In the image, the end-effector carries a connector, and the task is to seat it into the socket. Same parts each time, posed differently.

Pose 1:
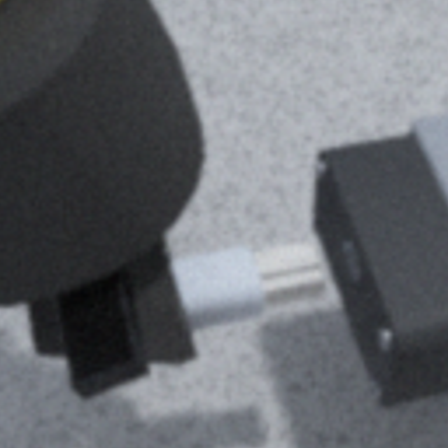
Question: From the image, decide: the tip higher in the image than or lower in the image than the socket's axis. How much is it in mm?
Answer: 0 mm

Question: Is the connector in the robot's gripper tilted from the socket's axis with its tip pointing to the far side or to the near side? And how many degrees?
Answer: 0°

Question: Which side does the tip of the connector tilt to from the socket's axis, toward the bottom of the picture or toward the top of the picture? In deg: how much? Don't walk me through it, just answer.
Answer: 0°
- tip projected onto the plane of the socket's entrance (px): (351, 261)
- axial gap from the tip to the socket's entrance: 9 mm

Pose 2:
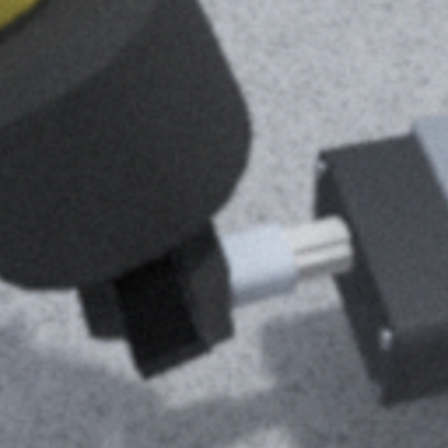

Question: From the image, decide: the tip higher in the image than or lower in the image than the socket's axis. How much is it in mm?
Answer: 5 mm higher

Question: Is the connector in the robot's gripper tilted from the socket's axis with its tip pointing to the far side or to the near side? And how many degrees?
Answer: 2° to the far side

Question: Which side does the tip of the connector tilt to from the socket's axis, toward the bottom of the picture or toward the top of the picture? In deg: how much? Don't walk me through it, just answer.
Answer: 3° up
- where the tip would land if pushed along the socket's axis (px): (347, 242)
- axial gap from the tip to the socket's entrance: 0 mm

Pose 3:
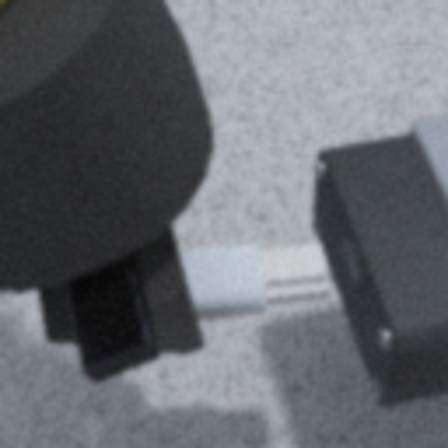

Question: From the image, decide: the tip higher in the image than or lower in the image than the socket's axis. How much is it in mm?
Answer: 1 mm lower

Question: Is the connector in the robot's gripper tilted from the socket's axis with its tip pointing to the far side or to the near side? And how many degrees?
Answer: 8° to the near side

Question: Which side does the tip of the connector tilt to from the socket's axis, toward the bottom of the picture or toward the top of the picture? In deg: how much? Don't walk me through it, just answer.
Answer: 5° down
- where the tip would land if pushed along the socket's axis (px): (354, 265)
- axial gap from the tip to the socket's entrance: 7 mm
